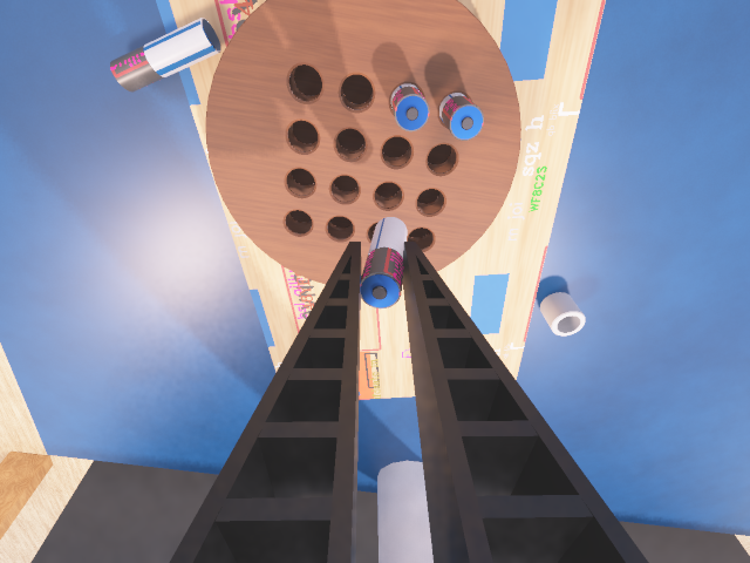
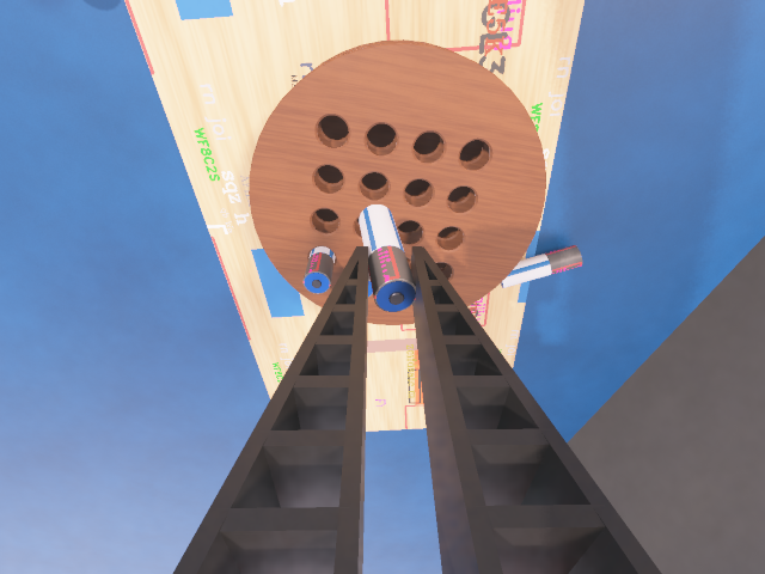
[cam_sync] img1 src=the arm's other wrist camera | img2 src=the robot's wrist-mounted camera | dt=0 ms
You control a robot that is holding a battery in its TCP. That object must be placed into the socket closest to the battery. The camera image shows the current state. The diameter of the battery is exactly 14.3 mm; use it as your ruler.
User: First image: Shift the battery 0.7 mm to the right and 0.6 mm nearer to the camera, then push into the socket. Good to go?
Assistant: Not yet. Tilt the battery's rear end 7 degrees to the right and 6 degrees further from the camera, pivoting on its leading end. Then make that move, and slide it straight in.
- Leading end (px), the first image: [391, 231]
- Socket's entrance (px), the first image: [388, 196]
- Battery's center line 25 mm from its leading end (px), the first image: [386, 257]
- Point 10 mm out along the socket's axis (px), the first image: [389, 204]
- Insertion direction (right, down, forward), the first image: [-0.02, -0.58, 0.81]
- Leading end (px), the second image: [375, 219]
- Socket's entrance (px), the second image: [374, 187]
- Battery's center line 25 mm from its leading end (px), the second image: [384, 252]
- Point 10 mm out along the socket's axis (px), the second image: [374, 194]
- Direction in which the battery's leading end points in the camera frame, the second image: [-0.15, -0.64, 0.76]
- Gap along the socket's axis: 38.2 mm
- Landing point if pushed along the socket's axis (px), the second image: [375, 186]
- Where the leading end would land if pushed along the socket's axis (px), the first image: [387, 197]
